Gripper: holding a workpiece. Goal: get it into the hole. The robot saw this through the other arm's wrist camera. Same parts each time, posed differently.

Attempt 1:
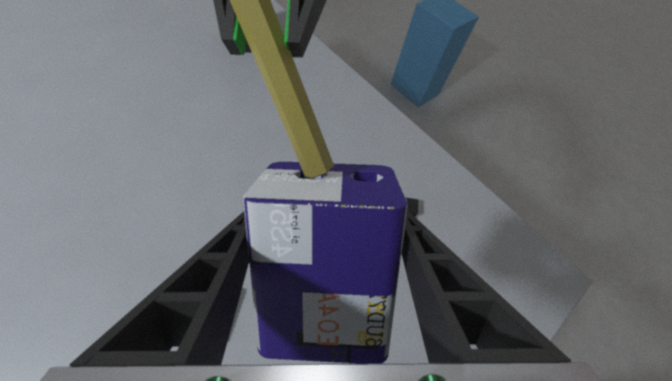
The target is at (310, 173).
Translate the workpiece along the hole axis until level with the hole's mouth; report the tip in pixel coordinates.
(320, 177)

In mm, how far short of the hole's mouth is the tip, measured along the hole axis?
1.9 mm

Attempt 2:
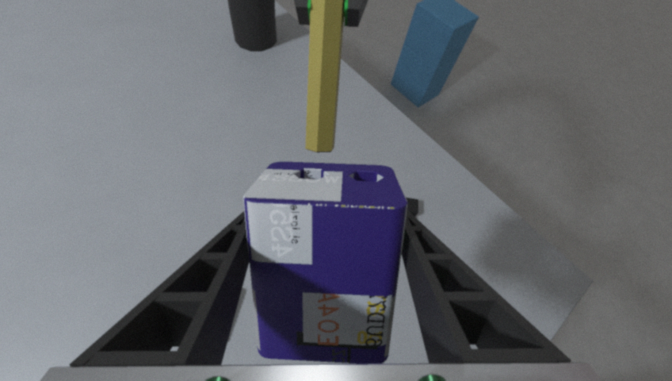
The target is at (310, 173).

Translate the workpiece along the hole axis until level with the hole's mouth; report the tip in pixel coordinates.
(319, 172)

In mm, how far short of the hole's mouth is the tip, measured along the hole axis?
8.3 mm

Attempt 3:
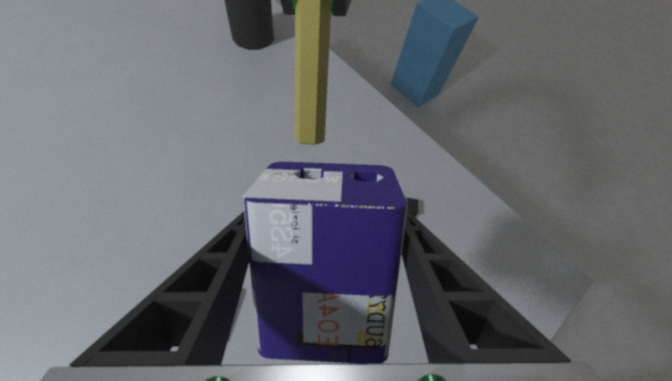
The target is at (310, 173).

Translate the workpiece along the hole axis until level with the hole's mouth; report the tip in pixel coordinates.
(309, 172)

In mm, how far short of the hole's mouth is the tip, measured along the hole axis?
10.9 mm

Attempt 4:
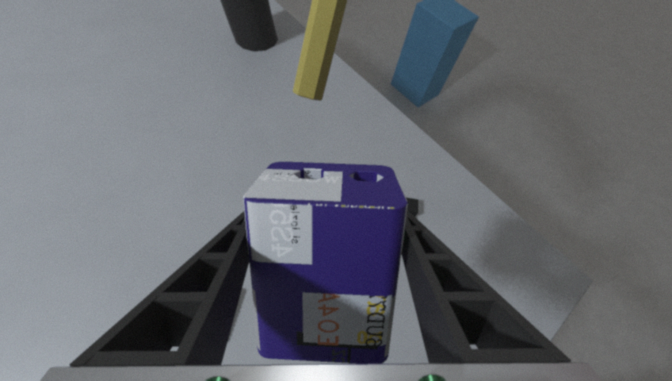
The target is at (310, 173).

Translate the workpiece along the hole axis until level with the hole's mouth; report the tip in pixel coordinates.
(307, 166)

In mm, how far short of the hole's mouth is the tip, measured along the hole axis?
24.8 mm

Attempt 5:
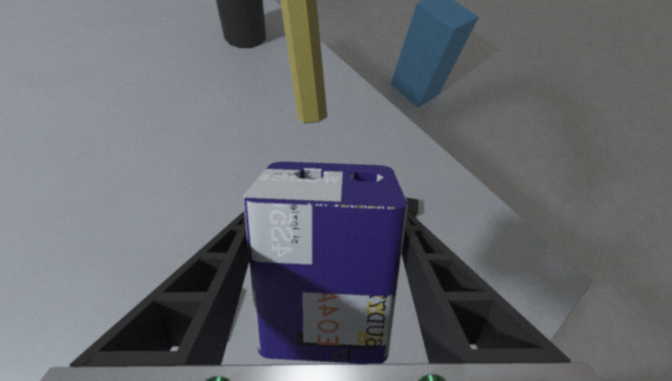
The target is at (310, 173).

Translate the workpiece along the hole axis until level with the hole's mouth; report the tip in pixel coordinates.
(312, 167)

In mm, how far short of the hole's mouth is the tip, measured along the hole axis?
17.5 mm

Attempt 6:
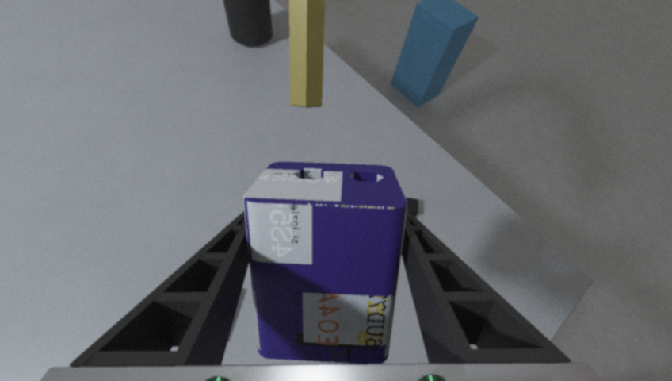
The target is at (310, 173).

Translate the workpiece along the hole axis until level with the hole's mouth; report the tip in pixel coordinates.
(306, 182)

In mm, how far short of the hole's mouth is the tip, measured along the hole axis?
23.8 mm

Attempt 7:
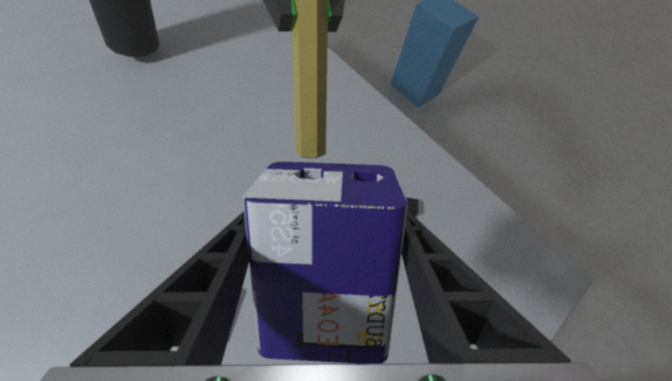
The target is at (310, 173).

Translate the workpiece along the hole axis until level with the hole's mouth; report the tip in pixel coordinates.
(310, 172)

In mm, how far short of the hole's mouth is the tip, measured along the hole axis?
6.3 mm

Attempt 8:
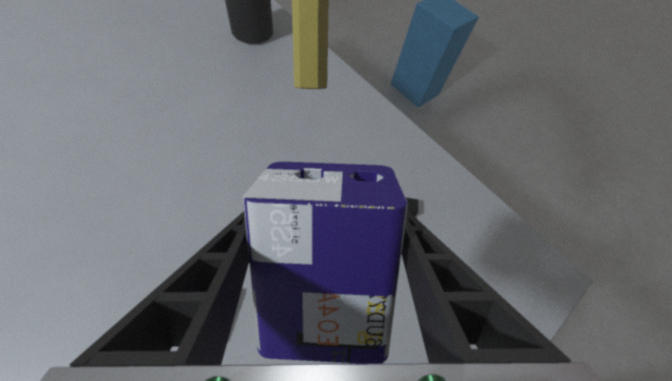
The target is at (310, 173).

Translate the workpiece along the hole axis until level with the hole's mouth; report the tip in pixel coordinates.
(310, 173)

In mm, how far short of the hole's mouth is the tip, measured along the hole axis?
28.2 mm
